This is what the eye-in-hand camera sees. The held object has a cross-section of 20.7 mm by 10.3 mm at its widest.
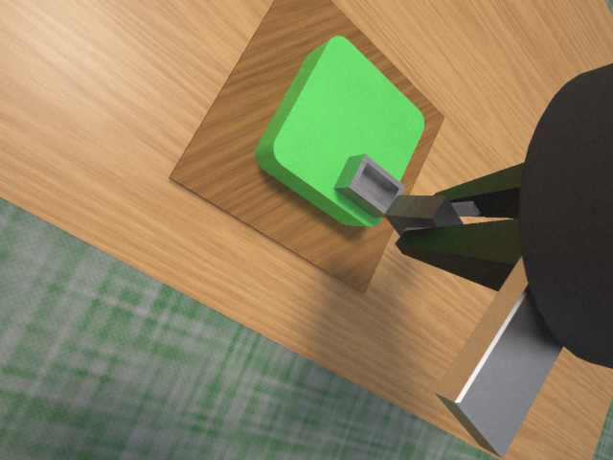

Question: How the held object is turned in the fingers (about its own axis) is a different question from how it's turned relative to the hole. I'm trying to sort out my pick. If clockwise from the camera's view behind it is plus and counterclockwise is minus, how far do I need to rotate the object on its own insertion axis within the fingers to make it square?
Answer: 5°
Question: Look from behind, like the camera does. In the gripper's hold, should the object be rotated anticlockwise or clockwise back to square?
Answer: It should be rotated clockwise by 5 degrees.
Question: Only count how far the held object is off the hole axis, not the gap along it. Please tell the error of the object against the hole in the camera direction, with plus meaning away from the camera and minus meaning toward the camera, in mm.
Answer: -10.3 mm
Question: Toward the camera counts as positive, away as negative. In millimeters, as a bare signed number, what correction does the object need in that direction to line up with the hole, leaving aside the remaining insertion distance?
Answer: -10.3
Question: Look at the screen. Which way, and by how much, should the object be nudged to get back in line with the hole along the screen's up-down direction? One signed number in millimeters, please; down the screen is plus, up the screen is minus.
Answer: -15.4 mm
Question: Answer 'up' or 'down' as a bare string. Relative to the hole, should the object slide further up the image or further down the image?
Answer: up
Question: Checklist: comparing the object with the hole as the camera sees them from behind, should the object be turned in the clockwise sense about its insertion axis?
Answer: No
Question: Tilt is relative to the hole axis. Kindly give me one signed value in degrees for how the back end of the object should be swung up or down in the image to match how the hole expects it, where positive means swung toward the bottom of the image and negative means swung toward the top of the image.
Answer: -3°
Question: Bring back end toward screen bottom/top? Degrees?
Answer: Toward screen top, 3°
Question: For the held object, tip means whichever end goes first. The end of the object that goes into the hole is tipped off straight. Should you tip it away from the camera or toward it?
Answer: away
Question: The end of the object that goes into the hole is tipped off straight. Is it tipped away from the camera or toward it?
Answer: toward
